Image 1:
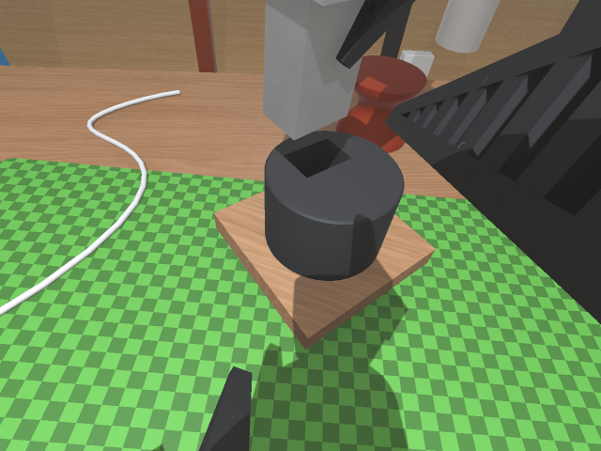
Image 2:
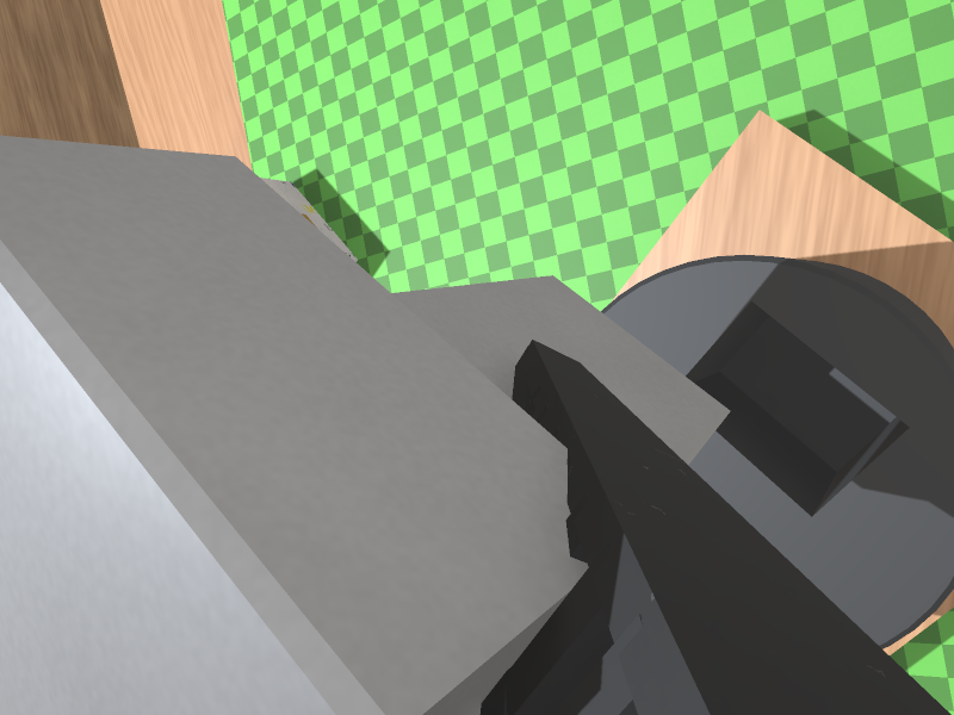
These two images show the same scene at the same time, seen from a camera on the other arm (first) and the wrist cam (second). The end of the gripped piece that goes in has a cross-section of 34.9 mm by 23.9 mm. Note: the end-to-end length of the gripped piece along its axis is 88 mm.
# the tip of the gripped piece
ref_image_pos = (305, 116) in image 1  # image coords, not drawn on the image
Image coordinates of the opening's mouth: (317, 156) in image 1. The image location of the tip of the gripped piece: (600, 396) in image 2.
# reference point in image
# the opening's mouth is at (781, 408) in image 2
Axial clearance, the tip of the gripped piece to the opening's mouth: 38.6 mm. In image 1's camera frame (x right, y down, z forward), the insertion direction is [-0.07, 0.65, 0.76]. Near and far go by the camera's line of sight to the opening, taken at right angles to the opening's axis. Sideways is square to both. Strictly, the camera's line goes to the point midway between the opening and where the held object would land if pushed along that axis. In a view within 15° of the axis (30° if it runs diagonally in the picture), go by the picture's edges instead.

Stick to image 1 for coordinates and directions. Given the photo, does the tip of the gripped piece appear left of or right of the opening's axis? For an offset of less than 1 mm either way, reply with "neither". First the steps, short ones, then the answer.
Tip at (305, 116), opening at (317, 156)
Gap along the axis ≈ 38.6 mm
Pushed straight in, it lands at (299, 175)
Its miss has a component of 15.6 px left
Scale that way ≈ 1.66 px/mm
Offset = 15.6 / 1.66 = 9.4 mm
Answer: left
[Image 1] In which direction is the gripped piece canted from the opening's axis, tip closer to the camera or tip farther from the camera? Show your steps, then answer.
Tip at (305, 116)
50 mm back along its center line: (321, 4)
If it were straight, that would be at (316, 1)
The difference has a component of 2.5 px closer to the camera
At about 0.86 px/mm, that's 2.5 / 0.86 = 2.9 mm
Its tail end leans asin(2.9 / 50) = 3° that way, so its tip points farther from the camera
Answer: farther
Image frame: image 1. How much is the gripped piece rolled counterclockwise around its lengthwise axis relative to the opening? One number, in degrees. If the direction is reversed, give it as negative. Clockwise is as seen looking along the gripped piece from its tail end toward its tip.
4
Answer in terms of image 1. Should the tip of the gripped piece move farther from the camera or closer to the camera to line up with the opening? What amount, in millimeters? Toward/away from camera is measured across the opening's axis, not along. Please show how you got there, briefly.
Image 1: tip at (305, 116), opening at (317, 156)
Image 2: tip at (600, 396), opening at (781, 408)
Let g be the gap along the axis, d the offset away from image 1's camera, and s the offset to the right in image 1
s ≈ -9.4 mm
In image 1 it looks 18.6 mm out along the axis: 0.79 g + 0.61 d + 0.02 s = 18.6
In image 2 it looks 19.5 mm out along the axis: 0.24 g - 0.8 d + 0.55 s = 19.5
Solving: g = 38.6 mm, d = -19.2 mm
Answer: farther, 19.2 mm
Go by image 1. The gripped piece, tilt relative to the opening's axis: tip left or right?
left
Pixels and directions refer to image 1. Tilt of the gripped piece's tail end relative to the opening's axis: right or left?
right
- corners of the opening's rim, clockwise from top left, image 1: (283, 155), (327, 138), (351, 158), (306, 178)
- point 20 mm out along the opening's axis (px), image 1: (321, 129)
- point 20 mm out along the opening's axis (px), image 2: (758, 426)
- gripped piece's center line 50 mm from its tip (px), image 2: (394, 483)
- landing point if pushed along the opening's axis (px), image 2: (674, 370)
